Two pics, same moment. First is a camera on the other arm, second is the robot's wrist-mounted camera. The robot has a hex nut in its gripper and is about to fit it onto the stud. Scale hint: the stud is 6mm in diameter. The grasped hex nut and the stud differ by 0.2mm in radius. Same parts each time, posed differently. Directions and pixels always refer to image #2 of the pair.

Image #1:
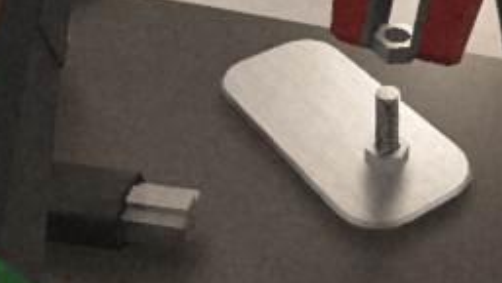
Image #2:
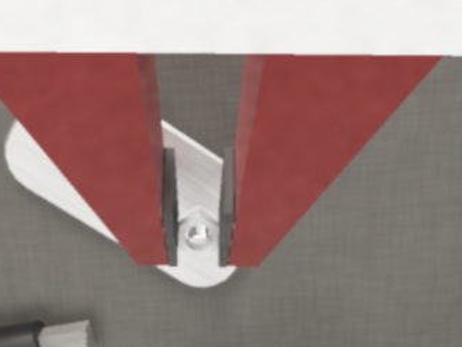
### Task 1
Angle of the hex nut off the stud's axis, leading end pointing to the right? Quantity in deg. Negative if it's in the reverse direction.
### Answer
-3

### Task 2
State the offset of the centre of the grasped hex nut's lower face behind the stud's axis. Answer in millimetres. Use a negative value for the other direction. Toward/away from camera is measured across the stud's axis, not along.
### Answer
-6.6
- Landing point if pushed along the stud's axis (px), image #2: [197, 222]

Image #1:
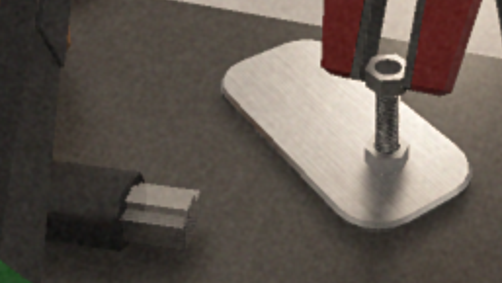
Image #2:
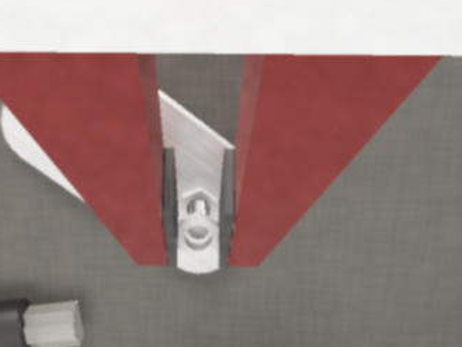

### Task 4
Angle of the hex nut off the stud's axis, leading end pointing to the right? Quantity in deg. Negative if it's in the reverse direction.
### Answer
0

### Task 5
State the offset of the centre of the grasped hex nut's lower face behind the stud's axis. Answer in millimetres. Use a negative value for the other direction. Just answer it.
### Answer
0.0
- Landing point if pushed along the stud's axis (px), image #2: [198, 228]

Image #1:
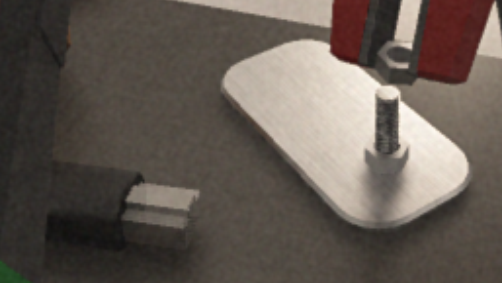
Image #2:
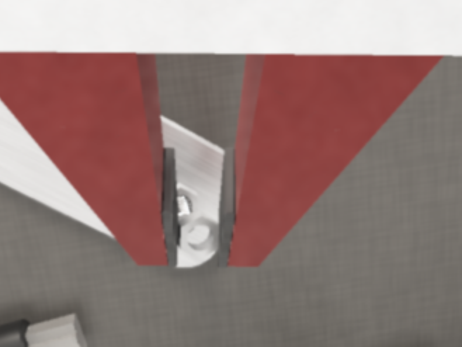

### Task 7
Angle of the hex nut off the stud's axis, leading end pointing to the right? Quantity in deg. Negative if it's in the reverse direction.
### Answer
-7
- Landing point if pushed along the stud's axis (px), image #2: [194, 223]
